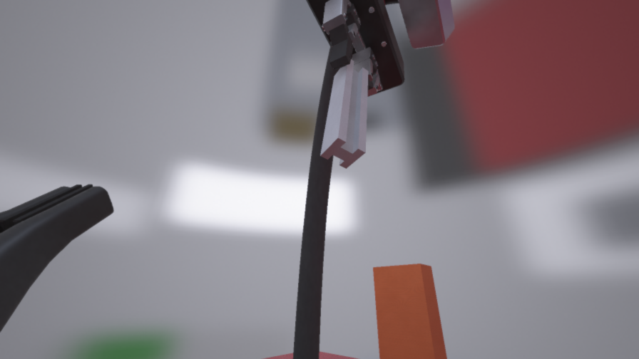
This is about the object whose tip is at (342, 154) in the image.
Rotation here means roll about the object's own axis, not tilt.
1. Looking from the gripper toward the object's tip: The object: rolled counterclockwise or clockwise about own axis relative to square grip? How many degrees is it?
clockwise, 29°
